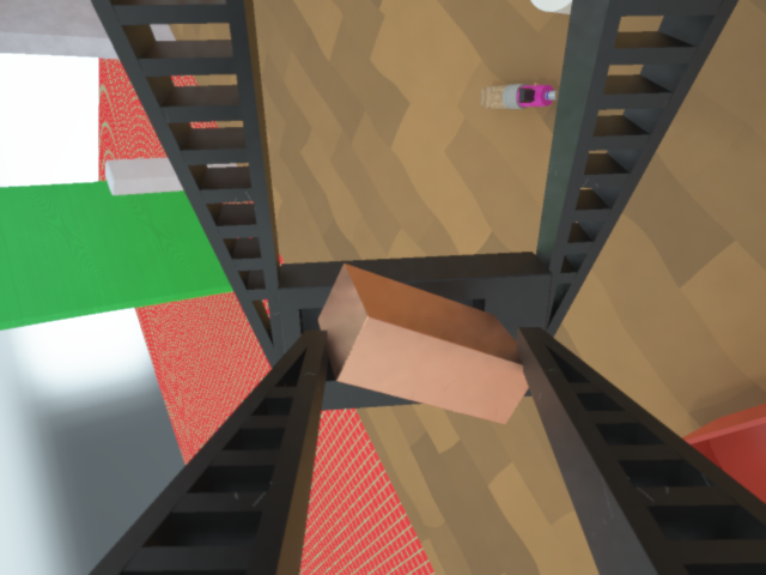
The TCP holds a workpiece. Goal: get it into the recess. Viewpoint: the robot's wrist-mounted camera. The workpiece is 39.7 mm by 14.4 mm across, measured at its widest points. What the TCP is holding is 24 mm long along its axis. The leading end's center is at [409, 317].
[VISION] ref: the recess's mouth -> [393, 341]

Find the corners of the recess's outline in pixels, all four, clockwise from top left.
[298, 308], [485, 298], [480, 371], [304, 382]
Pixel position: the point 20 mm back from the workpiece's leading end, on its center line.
[436, 364]
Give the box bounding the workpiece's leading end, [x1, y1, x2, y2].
[317, 263, 493, 363]
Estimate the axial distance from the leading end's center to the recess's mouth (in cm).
1.18 cm
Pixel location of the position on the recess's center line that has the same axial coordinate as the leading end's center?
[399, 365]
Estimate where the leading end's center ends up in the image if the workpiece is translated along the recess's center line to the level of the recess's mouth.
[402, 295]
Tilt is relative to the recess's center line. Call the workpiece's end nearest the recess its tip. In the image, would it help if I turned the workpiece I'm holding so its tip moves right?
Yes
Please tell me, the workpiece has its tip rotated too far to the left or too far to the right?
Too far to the left.
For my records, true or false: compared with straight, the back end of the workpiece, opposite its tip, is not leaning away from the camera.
False
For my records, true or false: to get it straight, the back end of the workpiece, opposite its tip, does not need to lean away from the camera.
True
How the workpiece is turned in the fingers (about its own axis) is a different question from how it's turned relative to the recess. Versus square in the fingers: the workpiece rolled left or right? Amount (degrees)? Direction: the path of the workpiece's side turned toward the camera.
Right, 27°
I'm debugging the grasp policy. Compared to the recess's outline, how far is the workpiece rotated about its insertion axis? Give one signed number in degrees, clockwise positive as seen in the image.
26°
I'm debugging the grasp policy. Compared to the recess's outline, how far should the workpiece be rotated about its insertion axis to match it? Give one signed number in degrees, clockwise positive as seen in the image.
-26°
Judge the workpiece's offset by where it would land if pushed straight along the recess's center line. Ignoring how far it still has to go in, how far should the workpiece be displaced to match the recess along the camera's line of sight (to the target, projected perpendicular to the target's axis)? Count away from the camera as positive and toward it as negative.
+12.1 mm
